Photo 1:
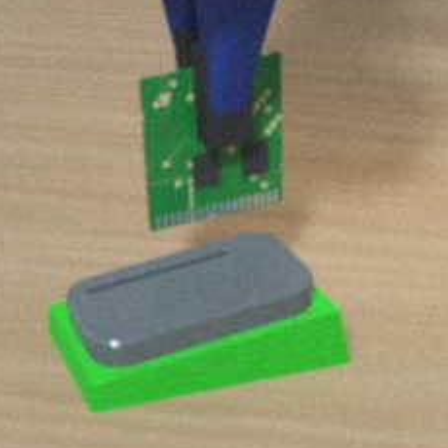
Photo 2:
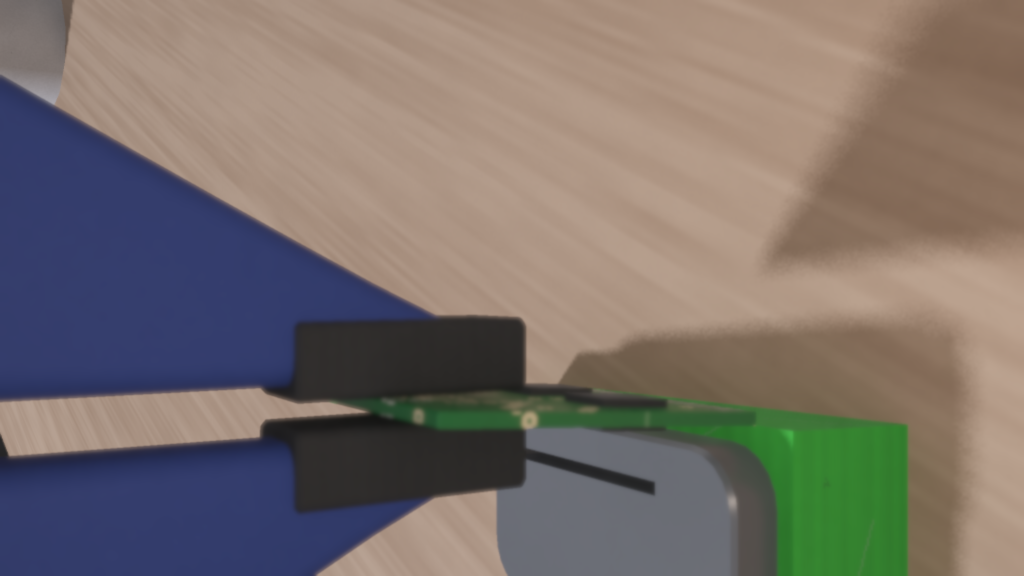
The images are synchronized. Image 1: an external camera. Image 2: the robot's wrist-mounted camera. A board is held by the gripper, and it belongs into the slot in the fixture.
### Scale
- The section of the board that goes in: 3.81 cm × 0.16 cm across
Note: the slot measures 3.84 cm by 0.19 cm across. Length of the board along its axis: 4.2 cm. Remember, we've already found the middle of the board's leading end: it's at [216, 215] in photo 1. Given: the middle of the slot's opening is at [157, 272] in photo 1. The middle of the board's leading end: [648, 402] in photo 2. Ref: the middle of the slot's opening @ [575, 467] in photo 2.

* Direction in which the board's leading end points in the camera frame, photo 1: [0.10, 0.90, 0.43]
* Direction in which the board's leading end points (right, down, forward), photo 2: [0.83, 0.07, 0.55]
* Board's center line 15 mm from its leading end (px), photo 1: [214, 164]
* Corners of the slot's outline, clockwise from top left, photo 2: [511, 444], [655, 481], [655, 495], [511, 455]
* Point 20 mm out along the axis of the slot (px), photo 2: [460, 480]
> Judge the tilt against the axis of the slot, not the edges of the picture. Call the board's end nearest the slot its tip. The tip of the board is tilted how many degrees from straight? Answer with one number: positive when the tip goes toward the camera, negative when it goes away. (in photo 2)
-3.1°
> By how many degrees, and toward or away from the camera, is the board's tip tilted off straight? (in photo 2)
3.1 degrees, away from the camera.
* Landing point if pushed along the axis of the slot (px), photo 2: [669, 401]
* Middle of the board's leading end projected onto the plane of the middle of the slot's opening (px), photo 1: [217, 226]
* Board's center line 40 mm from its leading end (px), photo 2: [372, 400]
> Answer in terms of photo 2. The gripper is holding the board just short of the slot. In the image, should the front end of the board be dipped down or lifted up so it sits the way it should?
up
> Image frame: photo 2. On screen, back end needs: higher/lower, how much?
Lower, 3.4°
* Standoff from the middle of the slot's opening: 4 mm
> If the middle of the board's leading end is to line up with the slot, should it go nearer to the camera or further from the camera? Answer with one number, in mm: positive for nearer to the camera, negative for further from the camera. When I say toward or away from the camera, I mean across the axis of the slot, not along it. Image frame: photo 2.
-24
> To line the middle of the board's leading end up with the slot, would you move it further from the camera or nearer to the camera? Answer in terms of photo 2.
Further
